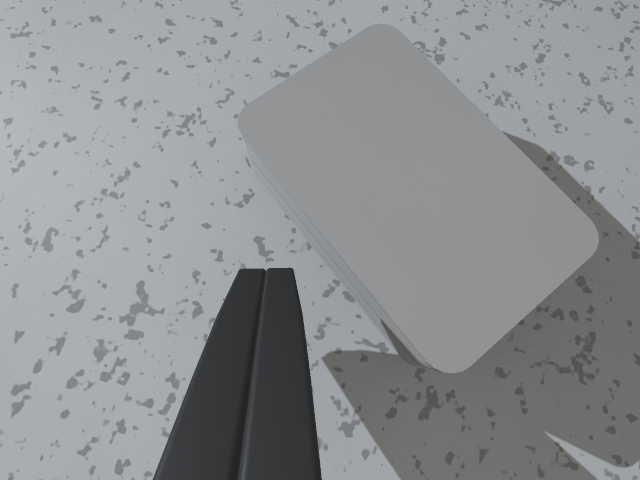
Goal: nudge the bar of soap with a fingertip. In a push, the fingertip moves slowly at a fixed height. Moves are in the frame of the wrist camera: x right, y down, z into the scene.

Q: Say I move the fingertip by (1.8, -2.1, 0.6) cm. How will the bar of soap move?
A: It slides, and turns clockwise by about 10° (seen from above).

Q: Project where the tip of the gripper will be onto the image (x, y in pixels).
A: (343, 208)

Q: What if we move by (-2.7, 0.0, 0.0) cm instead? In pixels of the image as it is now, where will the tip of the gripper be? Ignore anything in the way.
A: (158, 291)
